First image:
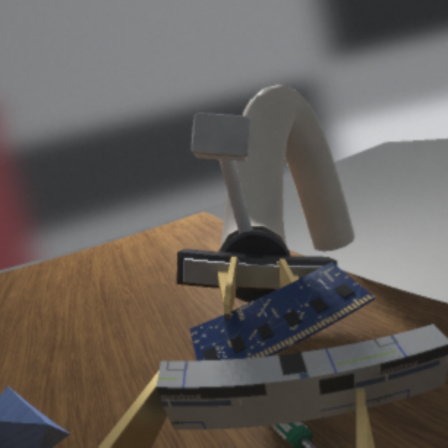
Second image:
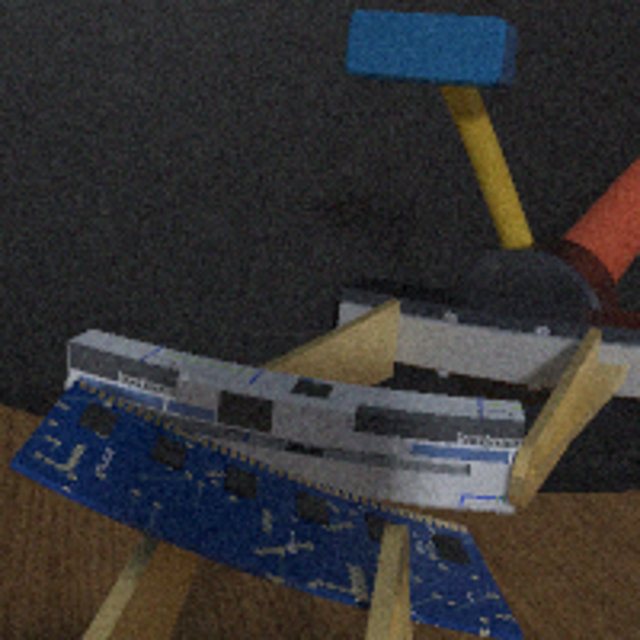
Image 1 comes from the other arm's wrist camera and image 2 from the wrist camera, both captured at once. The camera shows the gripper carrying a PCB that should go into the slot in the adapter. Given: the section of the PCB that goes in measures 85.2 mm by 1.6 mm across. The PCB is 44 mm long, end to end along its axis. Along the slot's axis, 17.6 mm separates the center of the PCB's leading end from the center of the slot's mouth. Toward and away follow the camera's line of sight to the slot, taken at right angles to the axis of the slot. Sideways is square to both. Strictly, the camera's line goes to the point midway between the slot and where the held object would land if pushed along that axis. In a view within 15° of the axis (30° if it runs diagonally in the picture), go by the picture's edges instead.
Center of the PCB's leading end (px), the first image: [292, 344]
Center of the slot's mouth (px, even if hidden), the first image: [308, 372]
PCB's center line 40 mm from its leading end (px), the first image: [264, 301]
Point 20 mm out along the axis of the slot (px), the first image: [299, 342]
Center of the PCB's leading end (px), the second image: [272, 468]
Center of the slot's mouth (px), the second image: [273, 443]
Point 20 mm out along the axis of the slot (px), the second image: [253, 475]
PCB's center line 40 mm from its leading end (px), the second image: [272, 566]
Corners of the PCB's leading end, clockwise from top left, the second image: [86, 382], [458, 524], [455, 529], [83, 388]
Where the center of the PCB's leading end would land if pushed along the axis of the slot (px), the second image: [288, 440]
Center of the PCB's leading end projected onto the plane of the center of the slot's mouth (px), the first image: [300, 370]
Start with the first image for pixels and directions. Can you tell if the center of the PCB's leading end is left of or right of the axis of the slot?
Left
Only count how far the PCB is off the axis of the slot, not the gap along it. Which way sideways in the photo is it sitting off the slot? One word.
left
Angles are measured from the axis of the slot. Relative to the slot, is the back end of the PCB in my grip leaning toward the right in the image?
No
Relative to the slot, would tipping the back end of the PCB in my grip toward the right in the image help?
Yes
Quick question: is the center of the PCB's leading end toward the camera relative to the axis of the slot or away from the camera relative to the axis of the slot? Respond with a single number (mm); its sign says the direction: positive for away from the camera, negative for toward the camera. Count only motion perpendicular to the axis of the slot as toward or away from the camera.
-2
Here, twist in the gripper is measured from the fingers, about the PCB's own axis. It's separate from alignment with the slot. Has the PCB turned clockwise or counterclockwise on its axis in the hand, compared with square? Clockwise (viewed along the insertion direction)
Clockwise
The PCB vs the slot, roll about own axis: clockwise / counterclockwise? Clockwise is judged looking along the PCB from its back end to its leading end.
Clockwise
